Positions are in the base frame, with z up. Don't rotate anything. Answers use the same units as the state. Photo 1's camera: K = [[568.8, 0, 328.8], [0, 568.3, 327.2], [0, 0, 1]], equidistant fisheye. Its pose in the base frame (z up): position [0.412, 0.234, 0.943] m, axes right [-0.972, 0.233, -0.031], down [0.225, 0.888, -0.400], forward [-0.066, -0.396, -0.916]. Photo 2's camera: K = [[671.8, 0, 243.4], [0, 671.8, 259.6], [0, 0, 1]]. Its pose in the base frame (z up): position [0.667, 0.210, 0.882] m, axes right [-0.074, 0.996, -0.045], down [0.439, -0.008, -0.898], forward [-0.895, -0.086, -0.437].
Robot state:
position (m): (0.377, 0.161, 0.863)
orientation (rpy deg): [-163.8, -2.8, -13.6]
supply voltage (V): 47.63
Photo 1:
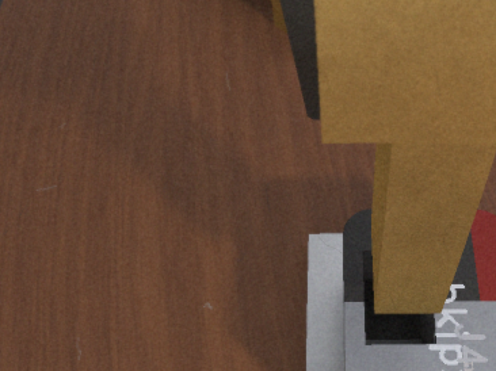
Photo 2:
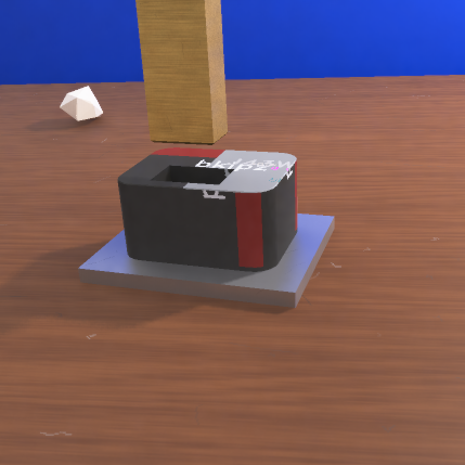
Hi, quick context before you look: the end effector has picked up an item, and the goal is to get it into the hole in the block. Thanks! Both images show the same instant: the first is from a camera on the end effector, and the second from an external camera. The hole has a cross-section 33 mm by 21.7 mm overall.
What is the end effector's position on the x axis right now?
0.377 m
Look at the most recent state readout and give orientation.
[-163.8, -2.8, -13.6]
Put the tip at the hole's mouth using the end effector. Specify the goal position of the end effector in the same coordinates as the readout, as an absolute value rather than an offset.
(0.378, 0.161, 0.846)
